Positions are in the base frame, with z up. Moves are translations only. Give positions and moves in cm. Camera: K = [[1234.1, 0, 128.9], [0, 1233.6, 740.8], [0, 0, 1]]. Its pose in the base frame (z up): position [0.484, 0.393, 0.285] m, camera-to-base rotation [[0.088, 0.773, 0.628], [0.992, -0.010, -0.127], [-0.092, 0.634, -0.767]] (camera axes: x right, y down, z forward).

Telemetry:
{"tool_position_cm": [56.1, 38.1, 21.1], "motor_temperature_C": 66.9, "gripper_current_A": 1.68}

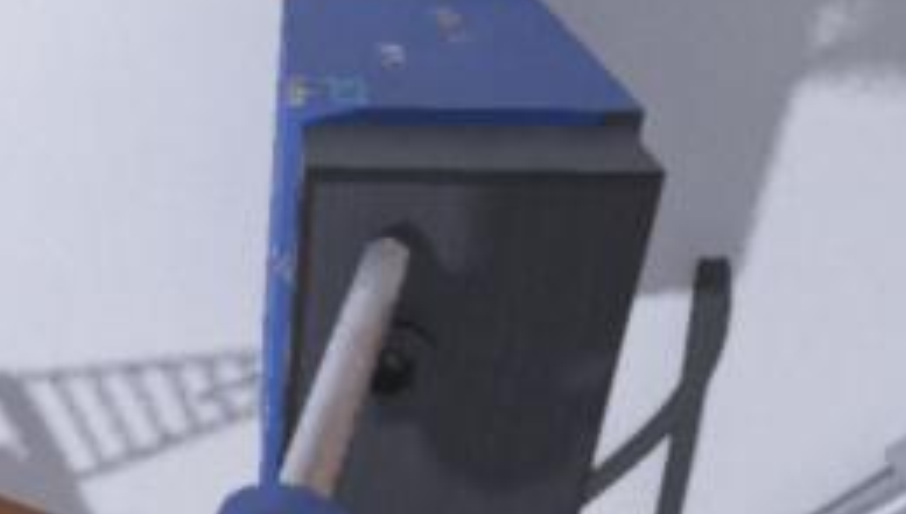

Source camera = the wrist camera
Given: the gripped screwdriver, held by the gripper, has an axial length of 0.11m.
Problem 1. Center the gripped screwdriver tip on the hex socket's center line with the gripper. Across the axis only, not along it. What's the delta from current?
[1.6, 0.1, 0.0]

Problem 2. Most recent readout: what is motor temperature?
66.9 C
